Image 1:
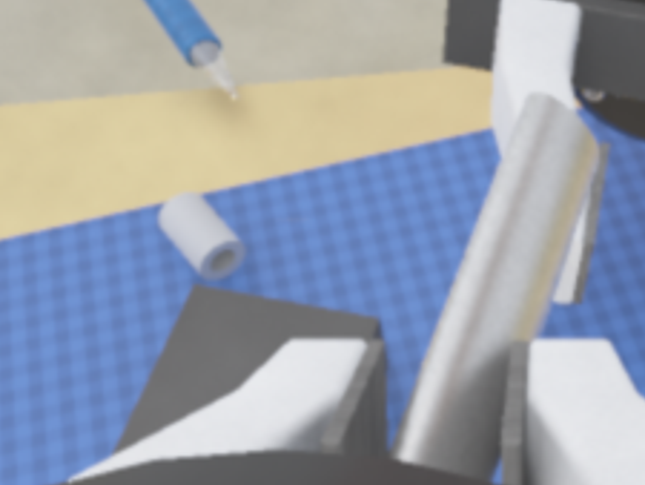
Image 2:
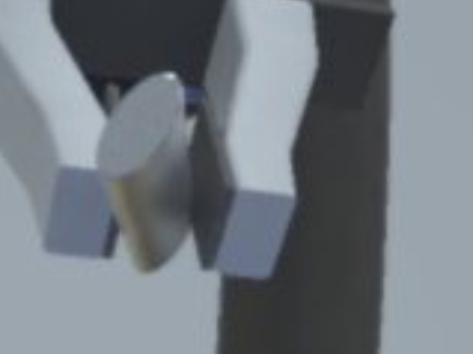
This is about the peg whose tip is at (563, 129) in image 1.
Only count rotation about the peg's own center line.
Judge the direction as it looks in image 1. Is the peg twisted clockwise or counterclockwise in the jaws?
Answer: counterclockwise
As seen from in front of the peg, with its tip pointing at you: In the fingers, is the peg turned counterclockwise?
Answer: no
